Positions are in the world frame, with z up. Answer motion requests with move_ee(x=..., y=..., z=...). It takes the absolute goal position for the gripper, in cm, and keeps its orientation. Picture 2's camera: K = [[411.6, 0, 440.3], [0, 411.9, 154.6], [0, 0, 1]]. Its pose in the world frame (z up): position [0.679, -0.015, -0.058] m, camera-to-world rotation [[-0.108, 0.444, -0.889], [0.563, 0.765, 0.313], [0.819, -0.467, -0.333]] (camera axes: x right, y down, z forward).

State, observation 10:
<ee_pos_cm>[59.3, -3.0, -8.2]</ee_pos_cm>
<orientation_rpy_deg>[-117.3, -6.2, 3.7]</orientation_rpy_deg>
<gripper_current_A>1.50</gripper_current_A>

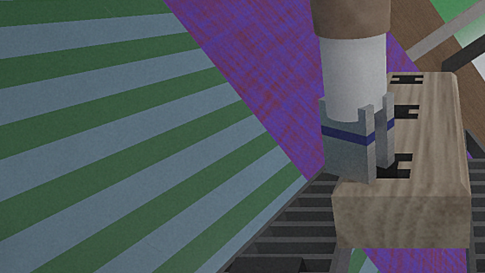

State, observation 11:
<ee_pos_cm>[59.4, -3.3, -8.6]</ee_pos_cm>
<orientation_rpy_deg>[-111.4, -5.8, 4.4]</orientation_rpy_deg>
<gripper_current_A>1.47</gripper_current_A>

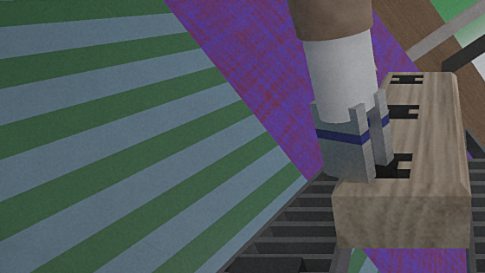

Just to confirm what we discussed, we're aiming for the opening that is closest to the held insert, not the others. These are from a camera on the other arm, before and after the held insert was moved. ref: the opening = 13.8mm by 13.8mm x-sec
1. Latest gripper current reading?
1.47 A
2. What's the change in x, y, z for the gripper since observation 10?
[0.1, -0.3, -0.4]
